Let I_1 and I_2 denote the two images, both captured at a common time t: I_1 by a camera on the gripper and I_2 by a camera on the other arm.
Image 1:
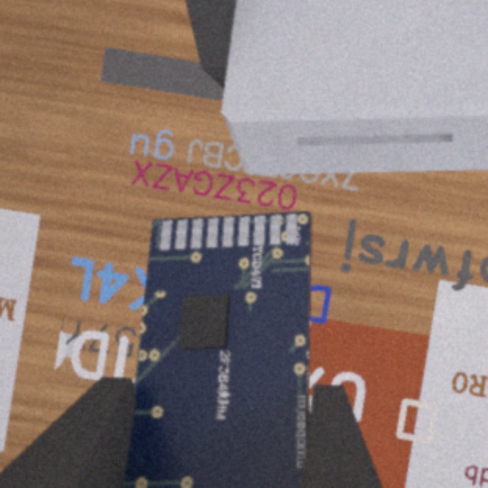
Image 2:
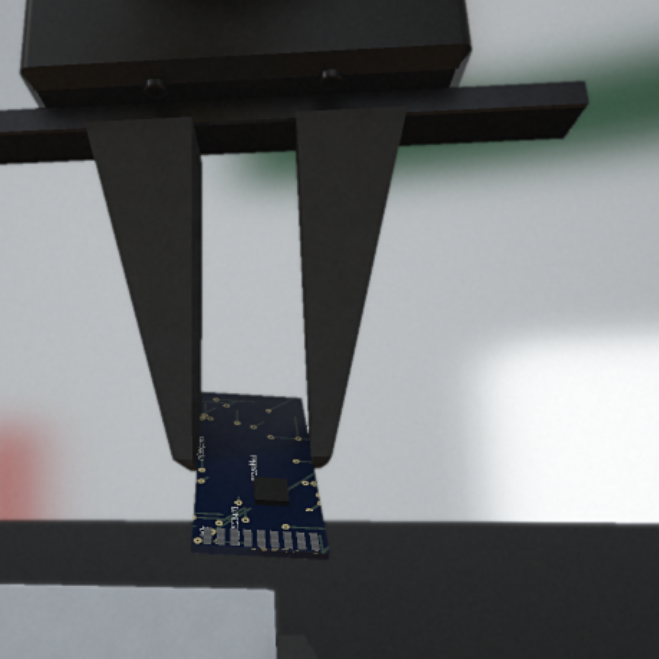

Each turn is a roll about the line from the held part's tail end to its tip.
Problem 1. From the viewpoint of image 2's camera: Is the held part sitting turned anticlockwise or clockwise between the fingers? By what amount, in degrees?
8° clockwise
